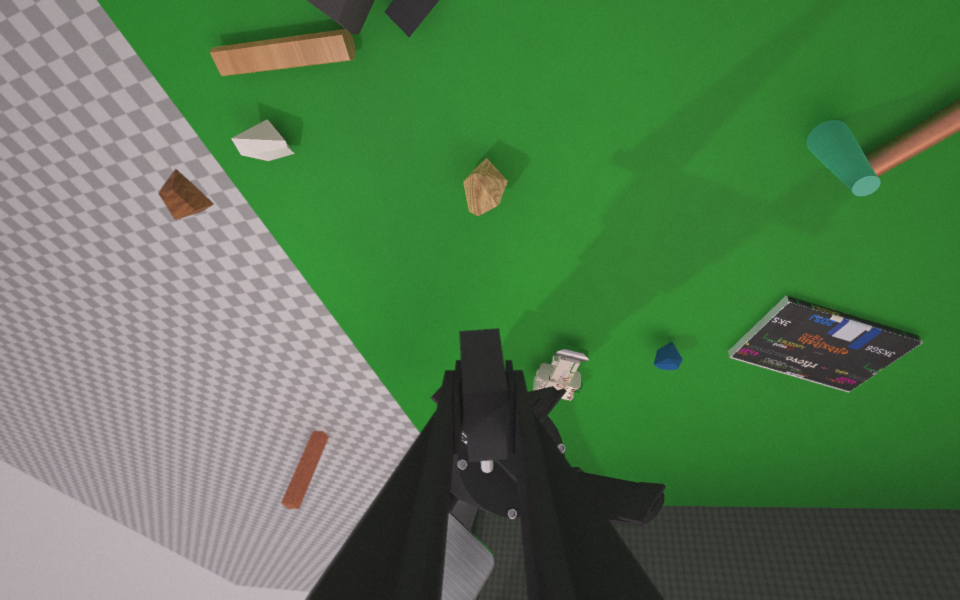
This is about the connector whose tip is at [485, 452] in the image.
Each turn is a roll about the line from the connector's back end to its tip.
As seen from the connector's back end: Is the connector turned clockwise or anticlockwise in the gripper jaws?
anticlockwise
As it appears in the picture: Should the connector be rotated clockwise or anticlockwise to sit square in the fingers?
clockwise
